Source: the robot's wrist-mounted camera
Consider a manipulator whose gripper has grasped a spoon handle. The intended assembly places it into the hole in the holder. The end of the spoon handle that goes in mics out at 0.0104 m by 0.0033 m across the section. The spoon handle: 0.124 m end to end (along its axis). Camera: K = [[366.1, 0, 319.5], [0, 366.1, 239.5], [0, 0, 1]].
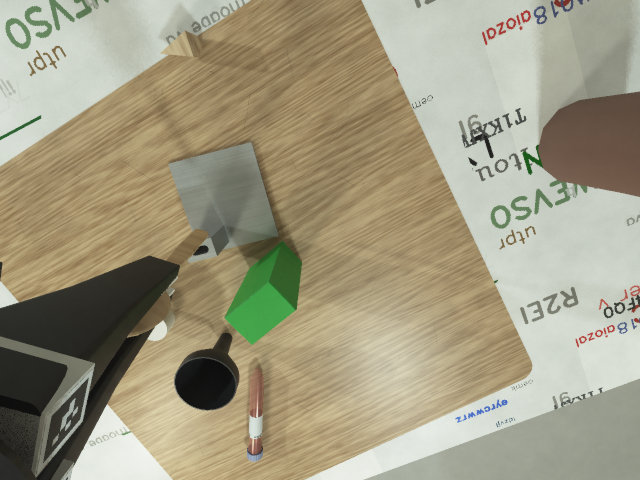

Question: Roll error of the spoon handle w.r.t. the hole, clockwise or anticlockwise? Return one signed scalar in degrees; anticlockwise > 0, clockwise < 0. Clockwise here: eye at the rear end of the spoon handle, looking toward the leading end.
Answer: -33

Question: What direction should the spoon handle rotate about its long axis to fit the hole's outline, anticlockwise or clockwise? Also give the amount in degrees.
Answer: 33° anticlockwise

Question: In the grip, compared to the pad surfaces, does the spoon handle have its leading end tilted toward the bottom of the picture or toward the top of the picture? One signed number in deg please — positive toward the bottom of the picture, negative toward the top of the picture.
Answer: -3

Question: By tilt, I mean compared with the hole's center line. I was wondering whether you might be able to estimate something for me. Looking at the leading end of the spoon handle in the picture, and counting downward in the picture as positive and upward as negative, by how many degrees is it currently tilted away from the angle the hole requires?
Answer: -3°

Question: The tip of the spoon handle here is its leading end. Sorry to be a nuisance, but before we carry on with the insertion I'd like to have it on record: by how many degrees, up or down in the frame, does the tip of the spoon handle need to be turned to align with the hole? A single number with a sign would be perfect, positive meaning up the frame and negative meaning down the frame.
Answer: -3°

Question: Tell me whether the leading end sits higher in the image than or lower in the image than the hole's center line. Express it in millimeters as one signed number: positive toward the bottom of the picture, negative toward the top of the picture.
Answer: -17

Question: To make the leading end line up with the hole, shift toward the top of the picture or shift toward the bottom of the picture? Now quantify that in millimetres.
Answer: 17 mm down

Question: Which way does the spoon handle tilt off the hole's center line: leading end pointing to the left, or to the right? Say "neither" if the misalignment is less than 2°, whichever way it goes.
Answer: neither
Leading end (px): (202, 231)
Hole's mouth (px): (199, 250)
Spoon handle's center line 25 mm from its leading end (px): (191, 243)
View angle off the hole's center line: 24°
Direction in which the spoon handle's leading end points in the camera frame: [-0.03, -0.32, 0.95]
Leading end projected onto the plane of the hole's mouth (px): (207, 227)
